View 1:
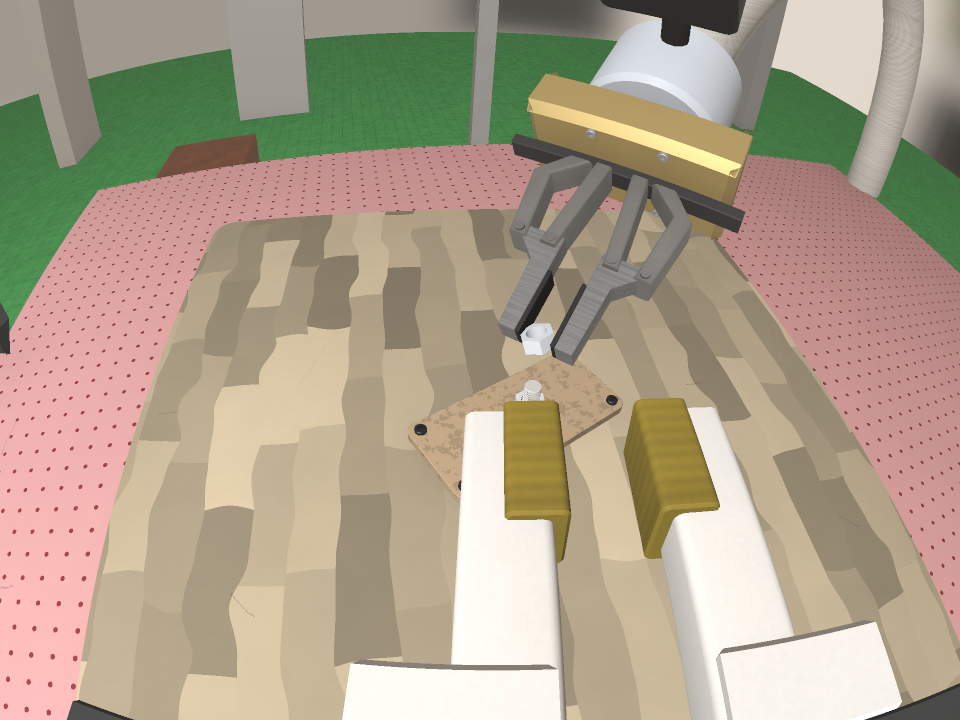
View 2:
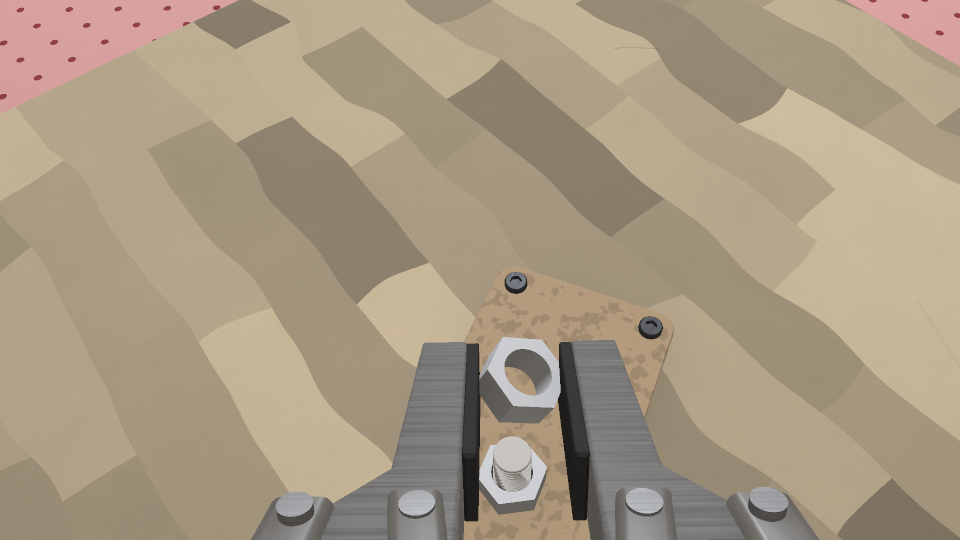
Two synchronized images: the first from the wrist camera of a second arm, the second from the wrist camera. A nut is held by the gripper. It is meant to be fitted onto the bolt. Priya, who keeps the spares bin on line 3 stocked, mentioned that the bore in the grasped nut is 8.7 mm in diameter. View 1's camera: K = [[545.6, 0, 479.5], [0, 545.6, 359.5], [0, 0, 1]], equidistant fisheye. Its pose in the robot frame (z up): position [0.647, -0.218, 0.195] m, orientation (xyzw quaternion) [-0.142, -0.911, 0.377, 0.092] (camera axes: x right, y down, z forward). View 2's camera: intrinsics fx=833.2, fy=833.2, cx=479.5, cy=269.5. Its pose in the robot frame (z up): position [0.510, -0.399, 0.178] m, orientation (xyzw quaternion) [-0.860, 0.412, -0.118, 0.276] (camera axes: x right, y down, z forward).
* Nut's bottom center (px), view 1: (539,346)
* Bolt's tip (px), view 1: (533,385)
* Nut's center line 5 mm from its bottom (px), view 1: (537,335)
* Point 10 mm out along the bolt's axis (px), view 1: (536,370)
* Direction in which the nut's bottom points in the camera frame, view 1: [0.26, 0.81, 0.53]
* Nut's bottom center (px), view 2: (513,389)
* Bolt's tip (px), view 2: (512,454)
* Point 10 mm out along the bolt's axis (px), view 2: (512,433)
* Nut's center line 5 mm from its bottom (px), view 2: (524,376)
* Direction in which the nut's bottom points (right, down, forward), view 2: [-0.35, 0.54, 0.76]
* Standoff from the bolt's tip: 25.2 mm
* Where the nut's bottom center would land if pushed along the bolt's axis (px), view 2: (512,446)
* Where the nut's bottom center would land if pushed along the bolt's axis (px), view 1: (531,388)
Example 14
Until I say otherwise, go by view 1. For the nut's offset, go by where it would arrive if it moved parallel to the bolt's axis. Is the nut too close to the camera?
Yes.
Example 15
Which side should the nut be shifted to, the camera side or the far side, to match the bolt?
The far side, 1.4 mm.
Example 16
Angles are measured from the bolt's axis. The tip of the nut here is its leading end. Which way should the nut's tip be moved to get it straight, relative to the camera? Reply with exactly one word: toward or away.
away
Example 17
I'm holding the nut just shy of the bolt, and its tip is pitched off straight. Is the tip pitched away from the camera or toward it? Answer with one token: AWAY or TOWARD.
TOWARD
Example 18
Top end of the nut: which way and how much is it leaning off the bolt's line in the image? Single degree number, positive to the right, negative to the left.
-20°
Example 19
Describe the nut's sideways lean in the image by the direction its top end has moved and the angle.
Left, 20°
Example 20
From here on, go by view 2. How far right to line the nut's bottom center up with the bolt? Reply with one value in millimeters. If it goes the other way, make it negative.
+0.1
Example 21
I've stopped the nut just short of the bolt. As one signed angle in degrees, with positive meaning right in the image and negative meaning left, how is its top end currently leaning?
22°
